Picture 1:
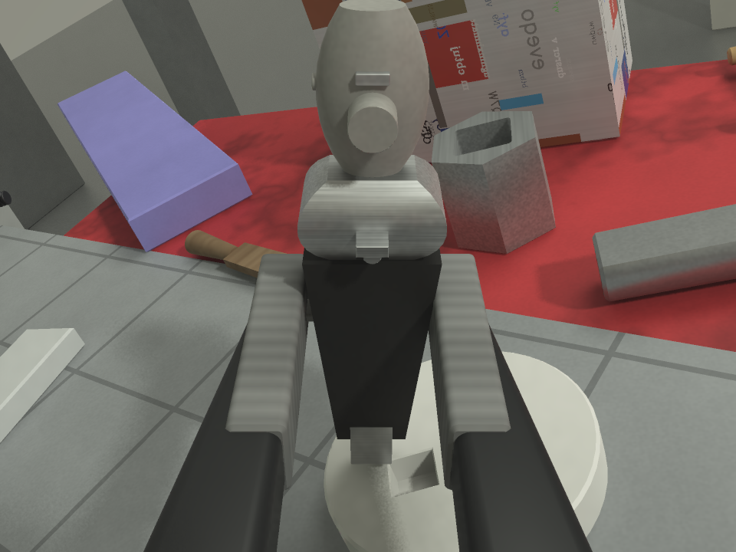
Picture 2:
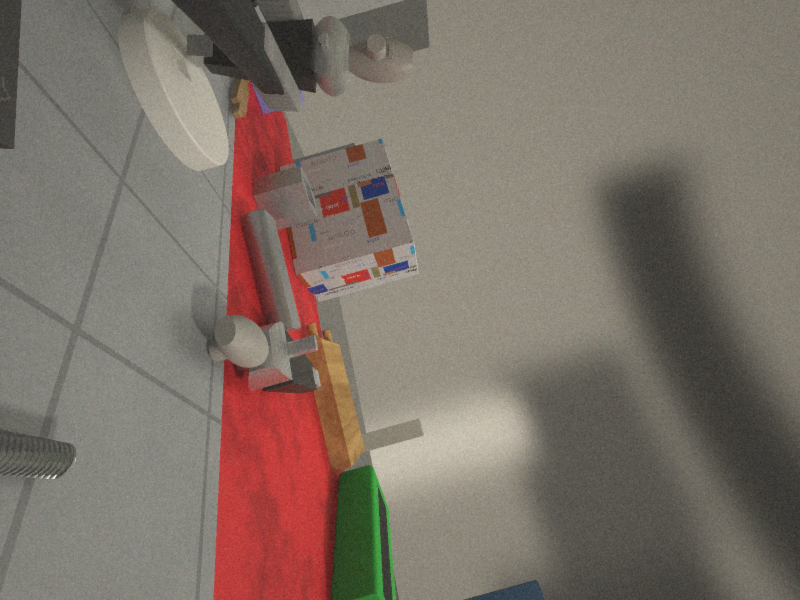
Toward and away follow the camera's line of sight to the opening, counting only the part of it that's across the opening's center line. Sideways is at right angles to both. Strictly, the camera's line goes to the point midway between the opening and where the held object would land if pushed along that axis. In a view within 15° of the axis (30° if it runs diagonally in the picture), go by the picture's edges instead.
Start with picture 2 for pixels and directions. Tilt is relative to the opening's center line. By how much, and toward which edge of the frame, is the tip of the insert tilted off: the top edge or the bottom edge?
15.2° toward the top edge
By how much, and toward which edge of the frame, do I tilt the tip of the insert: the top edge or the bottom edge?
15.2° toward the bottom edge
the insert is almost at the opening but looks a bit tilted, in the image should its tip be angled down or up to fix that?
its tip should be angled down.
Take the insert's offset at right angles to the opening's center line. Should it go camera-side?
Yes.
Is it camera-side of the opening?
No.
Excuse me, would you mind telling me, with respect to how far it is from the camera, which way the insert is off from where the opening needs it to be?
Too far from the camera
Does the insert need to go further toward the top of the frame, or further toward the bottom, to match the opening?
Further toward the bottom
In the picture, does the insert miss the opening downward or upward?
It misses upward in the picture.
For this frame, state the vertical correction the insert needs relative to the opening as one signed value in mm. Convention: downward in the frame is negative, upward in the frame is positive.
-2.5 mm
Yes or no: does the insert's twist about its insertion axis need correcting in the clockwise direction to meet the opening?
No
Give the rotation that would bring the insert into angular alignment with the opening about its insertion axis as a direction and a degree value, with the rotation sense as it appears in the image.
anticlockwise 3.7 deg
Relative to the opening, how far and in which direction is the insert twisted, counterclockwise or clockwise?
It's twisted 3.7° clockwise.
